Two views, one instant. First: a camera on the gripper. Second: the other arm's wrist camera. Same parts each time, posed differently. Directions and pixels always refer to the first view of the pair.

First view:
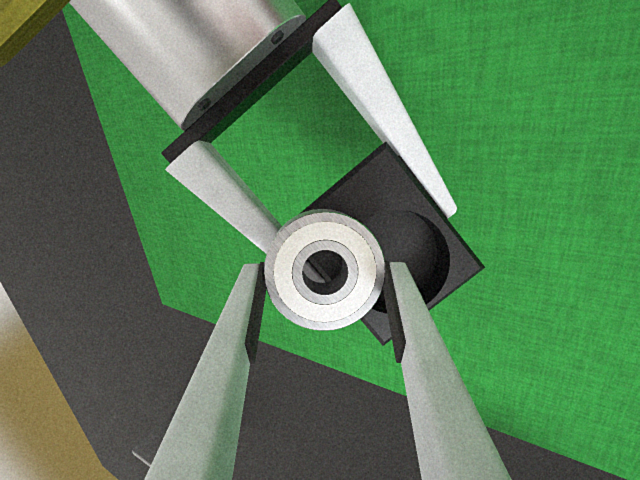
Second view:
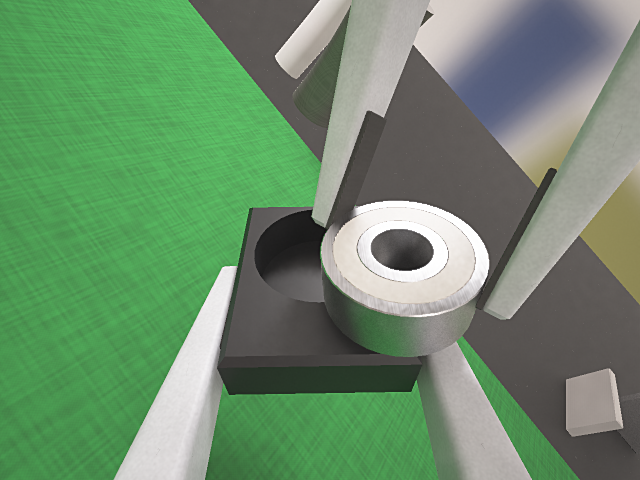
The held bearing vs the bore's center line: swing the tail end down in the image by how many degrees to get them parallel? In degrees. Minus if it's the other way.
0
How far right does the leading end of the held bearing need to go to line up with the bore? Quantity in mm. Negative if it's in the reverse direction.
30.4
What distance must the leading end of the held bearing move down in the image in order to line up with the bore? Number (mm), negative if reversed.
0.7
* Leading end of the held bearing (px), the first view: (322, 262)
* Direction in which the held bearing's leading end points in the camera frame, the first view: [-0.06, -0.14, 0.99]
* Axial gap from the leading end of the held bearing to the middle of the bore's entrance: 3.0 mm

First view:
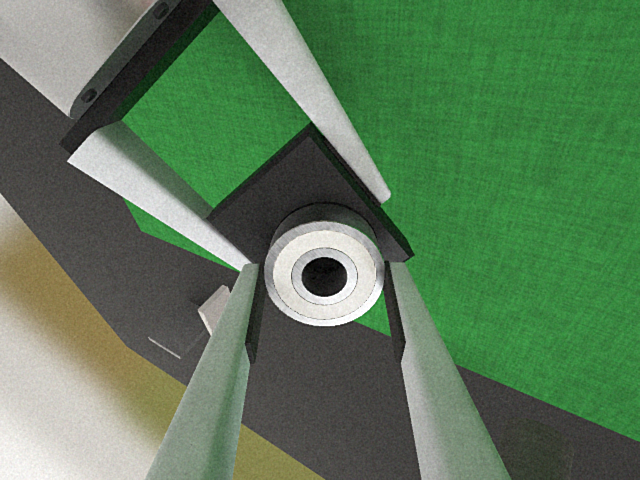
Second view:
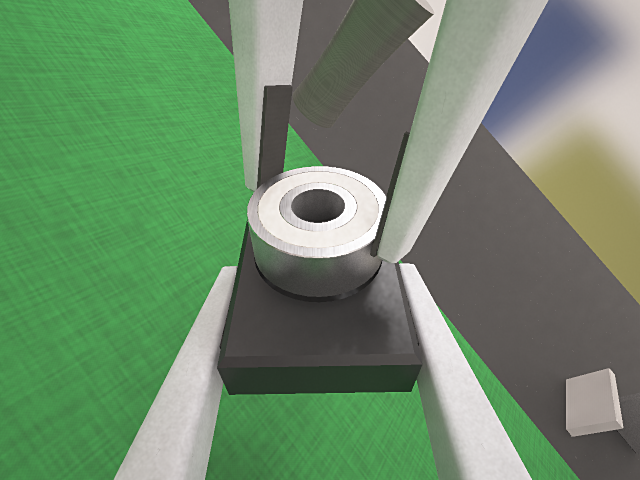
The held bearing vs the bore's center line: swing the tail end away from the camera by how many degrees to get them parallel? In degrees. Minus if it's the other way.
0
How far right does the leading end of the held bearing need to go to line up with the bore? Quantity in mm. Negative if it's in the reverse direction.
0.1
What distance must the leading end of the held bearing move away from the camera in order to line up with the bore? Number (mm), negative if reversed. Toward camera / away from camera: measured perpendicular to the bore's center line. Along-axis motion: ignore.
0.0
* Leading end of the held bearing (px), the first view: (324, 255)
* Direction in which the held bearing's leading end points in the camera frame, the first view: [0.01, -0.42, 0.91]
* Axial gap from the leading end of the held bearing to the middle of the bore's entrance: 2.5 mm

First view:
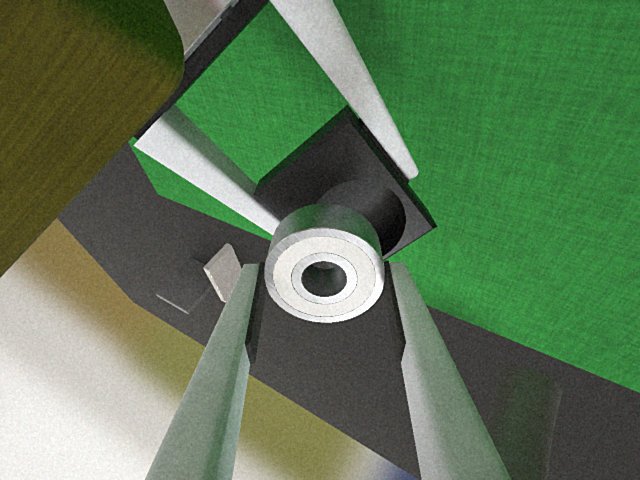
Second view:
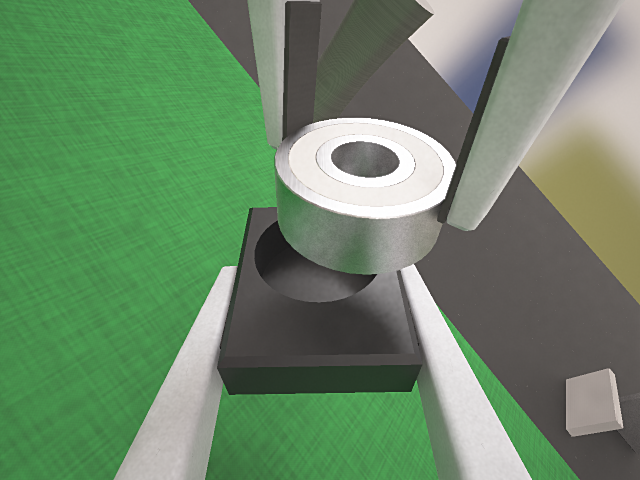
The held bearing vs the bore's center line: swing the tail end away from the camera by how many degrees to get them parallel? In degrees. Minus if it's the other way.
-1
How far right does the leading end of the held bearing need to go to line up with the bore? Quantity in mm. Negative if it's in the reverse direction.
14.9
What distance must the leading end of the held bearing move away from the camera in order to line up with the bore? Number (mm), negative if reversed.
3.1
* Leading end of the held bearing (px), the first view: (325, 252)
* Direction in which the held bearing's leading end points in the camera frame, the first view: [0.04, -0.54, 0.84]
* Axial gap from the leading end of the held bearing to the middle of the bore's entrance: 25.0 mm

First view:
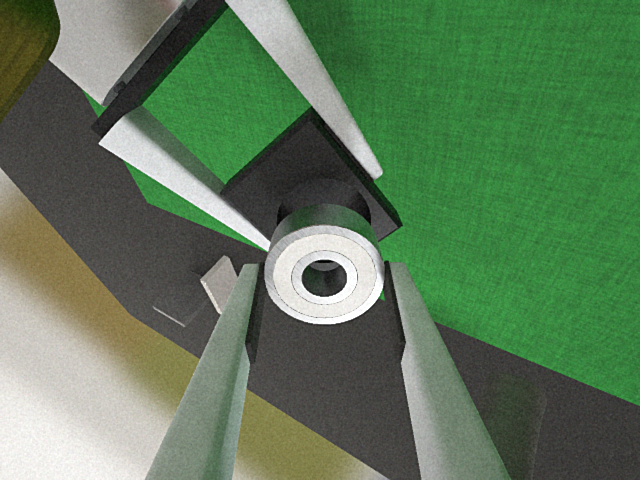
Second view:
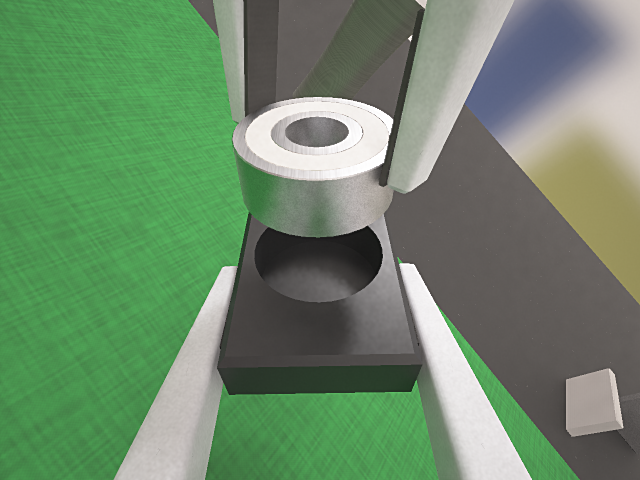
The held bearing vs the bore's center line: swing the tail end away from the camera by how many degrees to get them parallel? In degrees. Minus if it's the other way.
0
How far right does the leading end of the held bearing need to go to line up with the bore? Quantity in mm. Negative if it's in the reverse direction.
0.0
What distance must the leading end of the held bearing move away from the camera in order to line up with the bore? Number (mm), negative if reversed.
0.0
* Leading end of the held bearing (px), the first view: (324, 253)
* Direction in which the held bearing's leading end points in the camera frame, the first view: [0.00, -0.49, 0.87]
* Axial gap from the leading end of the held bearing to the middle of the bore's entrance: 26.6 mm

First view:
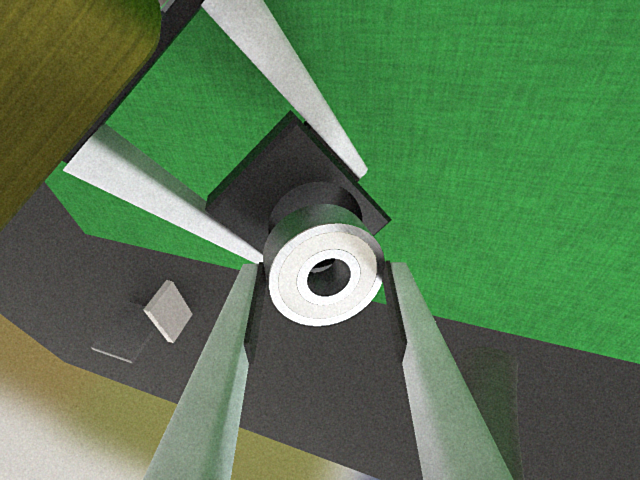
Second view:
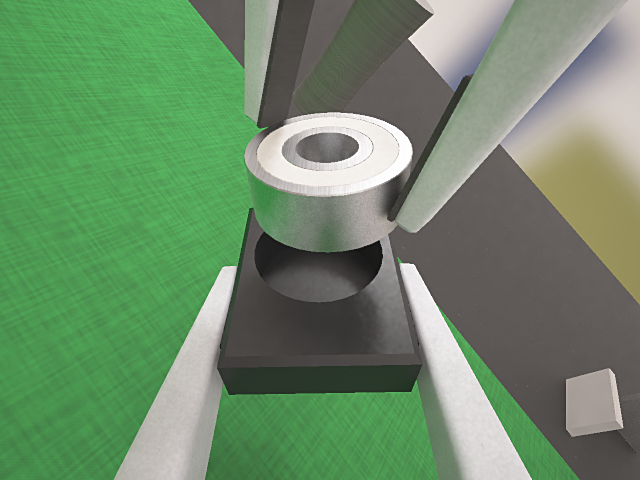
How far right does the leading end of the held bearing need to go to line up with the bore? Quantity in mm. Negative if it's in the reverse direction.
4.0
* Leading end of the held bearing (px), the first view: (317, 254)
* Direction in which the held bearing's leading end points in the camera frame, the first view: [-0.25, -0.45, 0.85]
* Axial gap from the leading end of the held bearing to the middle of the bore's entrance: 23.3 mm

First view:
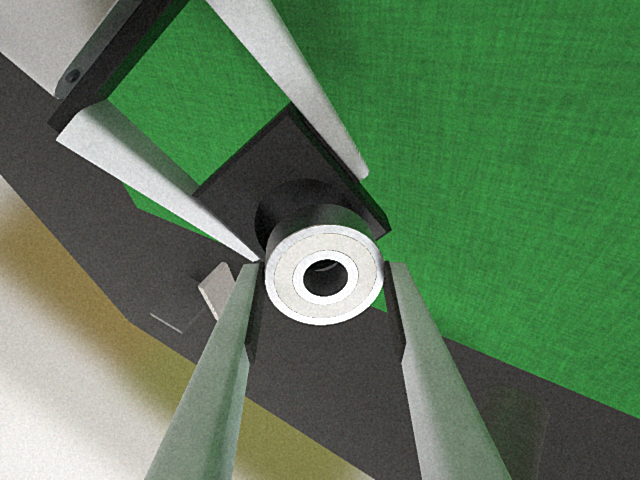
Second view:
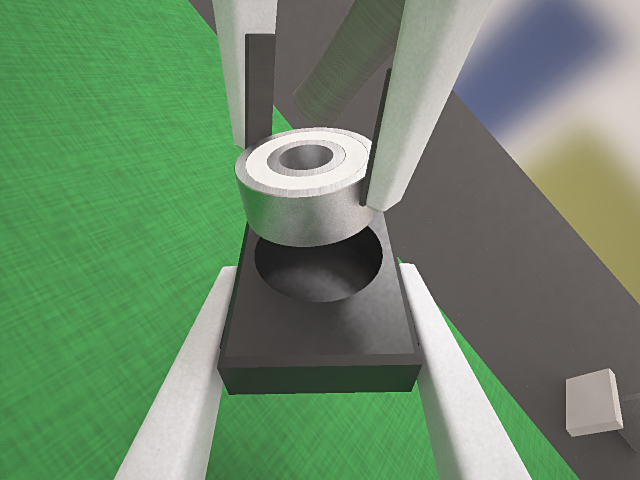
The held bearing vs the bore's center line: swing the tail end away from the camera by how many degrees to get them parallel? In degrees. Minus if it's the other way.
0
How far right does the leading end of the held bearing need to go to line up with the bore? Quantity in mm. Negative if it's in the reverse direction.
-6.8
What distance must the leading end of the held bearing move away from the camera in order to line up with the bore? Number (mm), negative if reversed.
-4.2
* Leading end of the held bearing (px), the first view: (321, 253)
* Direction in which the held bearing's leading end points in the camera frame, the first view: [-0.10, -0.48, 0.87]
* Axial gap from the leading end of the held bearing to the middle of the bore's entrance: 13.9 mm
